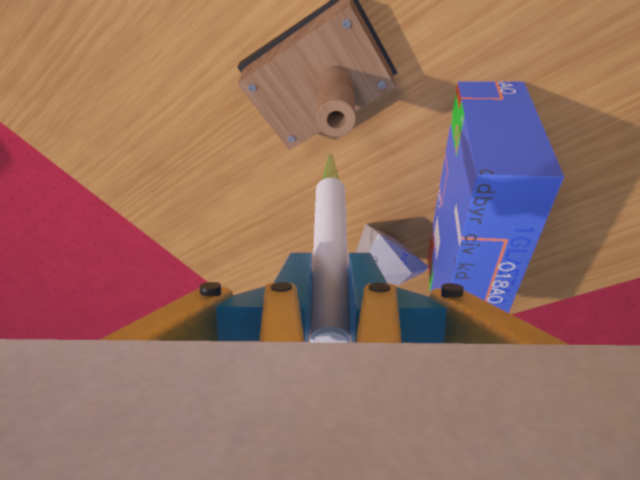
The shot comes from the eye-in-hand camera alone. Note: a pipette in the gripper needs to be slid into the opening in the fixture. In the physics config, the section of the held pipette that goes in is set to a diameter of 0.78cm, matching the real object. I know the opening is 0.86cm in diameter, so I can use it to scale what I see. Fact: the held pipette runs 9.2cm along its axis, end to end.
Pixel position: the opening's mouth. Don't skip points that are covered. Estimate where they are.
[336, 119]
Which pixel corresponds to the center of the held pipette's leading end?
[330, 155]
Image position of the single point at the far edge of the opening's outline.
[336, 128]
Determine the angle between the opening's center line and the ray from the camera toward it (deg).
27 degrees
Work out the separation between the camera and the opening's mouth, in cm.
21.3 cm
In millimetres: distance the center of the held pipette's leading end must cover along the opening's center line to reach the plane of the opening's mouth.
28.5 mm
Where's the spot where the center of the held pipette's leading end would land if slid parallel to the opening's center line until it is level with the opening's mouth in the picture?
[330, 121]
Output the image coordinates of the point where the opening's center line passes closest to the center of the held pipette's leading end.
[336, 152]
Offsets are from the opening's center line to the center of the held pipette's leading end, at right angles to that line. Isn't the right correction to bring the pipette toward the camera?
Yes
